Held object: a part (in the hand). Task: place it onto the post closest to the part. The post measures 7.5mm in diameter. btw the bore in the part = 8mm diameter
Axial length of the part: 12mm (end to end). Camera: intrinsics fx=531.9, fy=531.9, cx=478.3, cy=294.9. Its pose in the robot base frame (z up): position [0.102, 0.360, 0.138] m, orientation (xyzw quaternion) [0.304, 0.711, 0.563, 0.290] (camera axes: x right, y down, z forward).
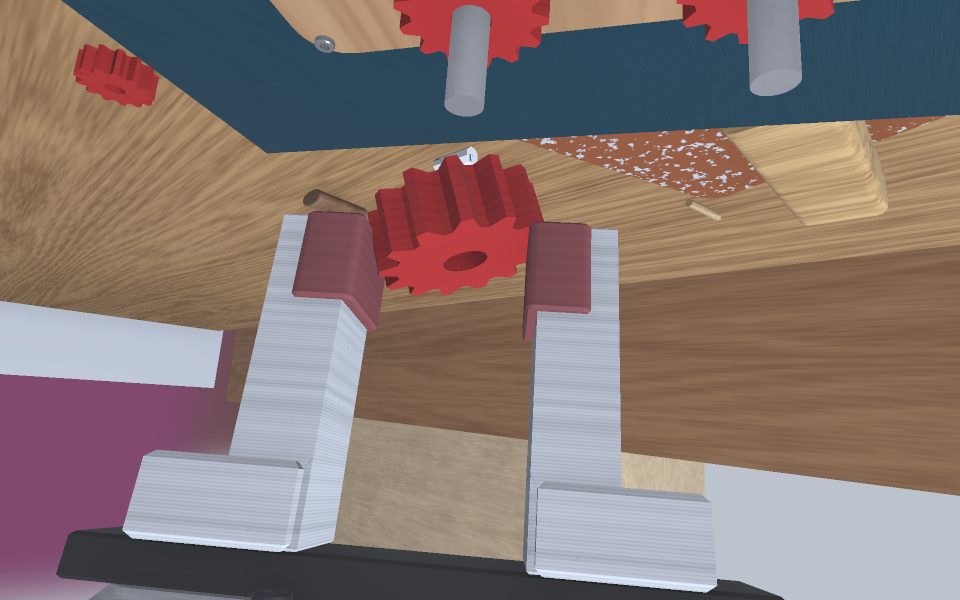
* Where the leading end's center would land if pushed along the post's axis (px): [459, 107]
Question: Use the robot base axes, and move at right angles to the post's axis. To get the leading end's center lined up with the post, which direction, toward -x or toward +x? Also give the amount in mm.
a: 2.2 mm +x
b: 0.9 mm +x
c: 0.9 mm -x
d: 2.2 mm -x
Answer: c
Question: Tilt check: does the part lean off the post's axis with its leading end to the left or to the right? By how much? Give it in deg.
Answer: Left, 16°
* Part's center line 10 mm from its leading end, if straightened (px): [447, 257]
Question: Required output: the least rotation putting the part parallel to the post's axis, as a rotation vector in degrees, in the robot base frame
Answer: [8, 17, 0]
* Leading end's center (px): [451, 204]
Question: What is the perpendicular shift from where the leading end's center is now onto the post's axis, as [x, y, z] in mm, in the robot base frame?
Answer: [-0.9, 0.3, 0.0]
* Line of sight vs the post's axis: 59°
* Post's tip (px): [464, 106]
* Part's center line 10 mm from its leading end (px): [463, 253]
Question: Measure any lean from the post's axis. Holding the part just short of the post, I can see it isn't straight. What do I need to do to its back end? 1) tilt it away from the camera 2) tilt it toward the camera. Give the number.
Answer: 1
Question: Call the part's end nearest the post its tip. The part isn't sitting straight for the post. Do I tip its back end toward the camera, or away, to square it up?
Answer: Away
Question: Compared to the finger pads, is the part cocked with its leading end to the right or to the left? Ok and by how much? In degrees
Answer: Left, 18°
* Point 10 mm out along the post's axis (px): [460, 154]
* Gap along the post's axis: 19.7 mm
